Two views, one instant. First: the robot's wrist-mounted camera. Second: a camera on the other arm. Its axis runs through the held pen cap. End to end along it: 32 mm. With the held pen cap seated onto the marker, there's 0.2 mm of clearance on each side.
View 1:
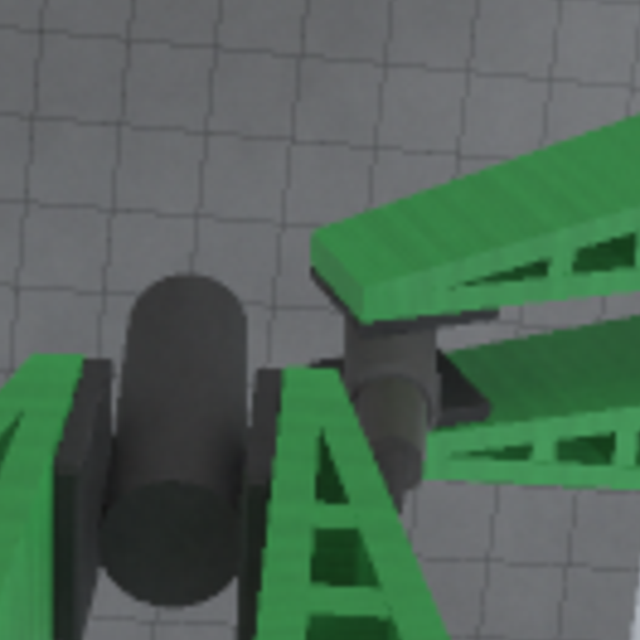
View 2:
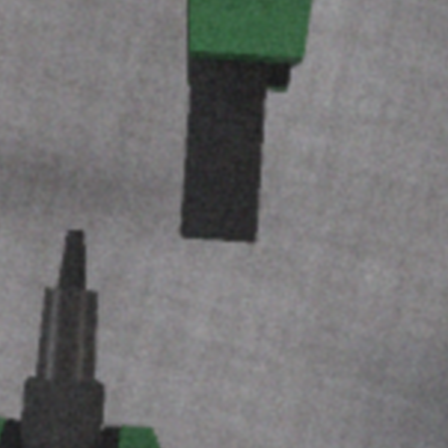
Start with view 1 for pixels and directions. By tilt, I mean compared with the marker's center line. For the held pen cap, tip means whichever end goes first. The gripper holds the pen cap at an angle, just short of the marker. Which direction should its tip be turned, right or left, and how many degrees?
Right, 4 degrees

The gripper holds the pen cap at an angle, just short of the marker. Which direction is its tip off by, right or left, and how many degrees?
Left, 4 degrees

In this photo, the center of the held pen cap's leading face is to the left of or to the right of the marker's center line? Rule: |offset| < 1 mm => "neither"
left

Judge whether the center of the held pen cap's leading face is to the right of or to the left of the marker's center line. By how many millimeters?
18.8 mm left

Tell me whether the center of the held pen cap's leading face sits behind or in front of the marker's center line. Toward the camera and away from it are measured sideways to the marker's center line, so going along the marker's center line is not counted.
in front
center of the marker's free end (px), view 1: (391, 507)
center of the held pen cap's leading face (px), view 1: (188, 326)
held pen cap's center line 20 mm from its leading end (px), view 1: (179, 450)
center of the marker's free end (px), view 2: (75, 230)
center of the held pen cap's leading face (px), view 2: (217, 240)
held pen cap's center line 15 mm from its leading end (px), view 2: (225, 125)
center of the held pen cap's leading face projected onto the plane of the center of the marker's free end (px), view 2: (217, 250)
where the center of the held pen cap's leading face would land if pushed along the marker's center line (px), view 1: (189, 319)
